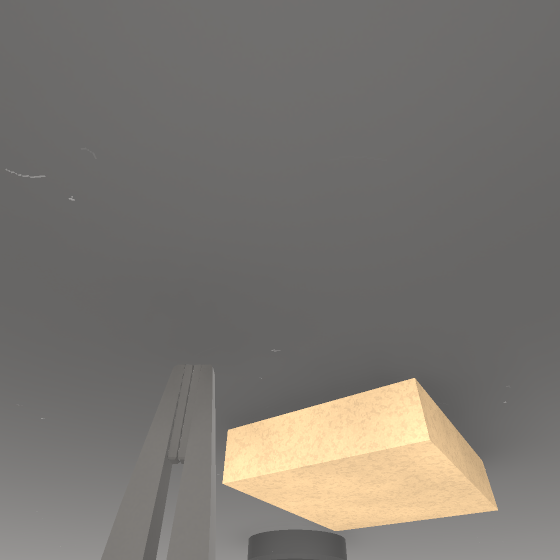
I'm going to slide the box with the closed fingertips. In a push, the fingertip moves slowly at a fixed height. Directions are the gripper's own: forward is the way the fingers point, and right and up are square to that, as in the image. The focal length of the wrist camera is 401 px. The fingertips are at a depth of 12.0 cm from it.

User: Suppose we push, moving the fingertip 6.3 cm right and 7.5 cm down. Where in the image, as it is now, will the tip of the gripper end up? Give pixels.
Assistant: (371, 458)

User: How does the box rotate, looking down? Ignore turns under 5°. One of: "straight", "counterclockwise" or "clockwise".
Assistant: clockwise
